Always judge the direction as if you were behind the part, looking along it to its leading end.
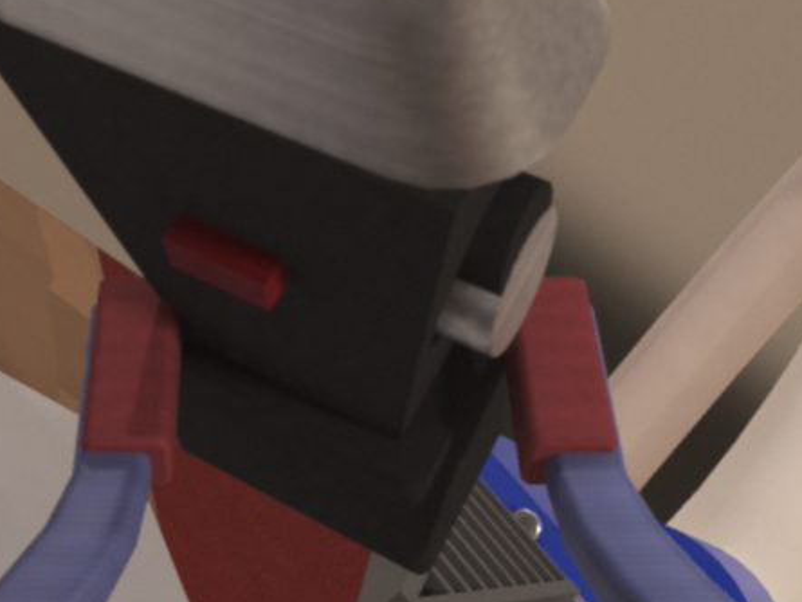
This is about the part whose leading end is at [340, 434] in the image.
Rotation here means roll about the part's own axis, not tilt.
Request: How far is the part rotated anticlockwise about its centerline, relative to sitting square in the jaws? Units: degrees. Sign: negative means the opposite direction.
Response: -30.7

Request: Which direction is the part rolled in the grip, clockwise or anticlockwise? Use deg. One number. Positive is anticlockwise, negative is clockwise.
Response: -30.7
